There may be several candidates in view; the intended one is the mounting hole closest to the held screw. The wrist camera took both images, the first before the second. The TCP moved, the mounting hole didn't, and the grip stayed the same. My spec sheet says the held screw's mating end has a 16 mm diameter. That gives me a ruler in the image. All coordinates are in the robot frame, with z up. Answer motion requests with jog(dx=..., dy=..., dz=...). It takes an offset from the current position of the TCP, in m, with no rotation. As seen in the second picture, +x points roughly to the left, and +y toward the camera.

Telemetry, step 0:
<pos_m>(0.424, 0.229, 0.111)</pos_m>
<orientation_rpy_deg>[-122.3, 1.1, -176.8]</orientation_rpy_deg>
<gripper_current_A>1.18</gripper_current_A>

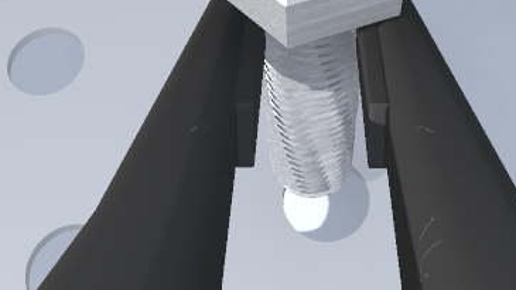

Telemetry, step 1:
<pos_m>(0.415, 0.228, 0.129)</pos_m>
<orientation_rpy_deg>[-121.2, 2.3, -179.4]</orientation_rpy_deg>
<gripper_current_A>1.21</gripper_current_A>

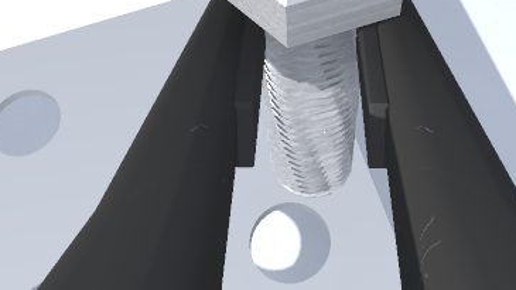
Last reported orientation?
[-121.2, 2.3, -179.4]
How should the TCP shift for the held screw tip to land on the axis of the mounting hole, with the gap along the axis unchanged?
jog(dx=0.006, dy=0.006, dz=0.000)
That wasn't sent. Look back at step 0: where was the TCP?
(0.424, 0.229, 0.111)
